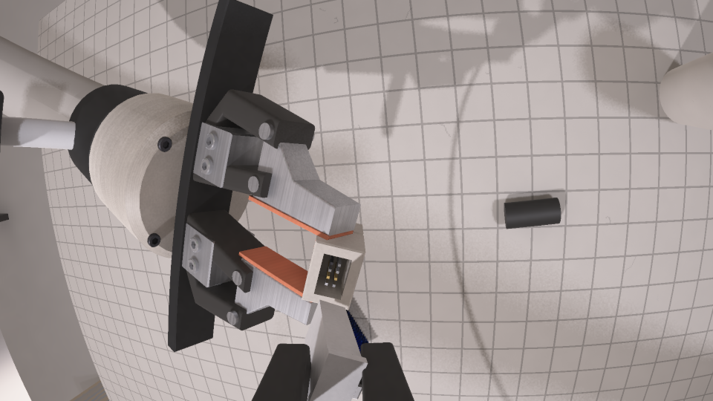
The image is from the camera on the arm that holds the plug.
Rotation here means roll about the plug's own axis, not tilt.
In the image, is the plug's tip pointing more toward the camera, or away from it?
Away
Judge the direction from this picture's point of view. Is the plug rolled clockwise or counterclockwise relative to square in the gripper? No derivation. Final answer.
Clockwise
